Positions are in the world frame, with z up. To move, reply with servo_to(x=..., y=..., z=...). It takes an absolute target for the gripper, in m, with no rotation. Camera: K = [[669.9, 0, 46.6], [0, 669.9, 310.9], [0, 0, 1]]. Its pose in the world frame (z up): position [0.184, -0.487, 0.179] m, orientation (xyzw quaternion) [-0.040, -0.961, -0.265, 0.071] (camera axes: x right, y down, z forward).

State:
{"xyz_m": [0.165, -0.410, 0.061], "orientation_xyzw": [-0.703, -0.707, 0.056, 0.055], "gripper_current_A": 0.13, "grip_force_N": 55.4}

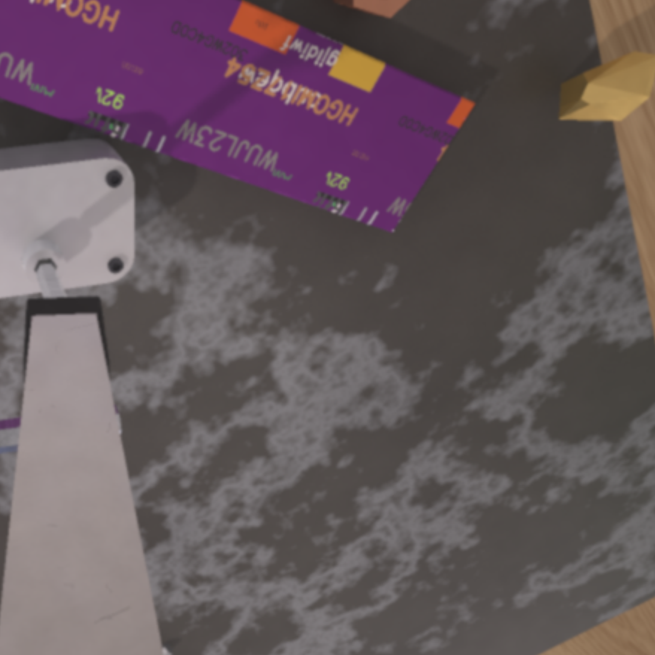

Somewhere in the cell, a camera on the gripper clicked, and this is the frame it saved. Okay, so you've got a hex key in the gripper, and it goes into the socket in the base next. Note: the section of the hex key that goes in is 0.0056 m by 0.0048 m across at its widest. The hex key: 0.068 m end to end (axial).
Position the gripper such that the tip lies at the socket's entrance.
servo_to(x=0.165, y=-0.409, z=0.057)
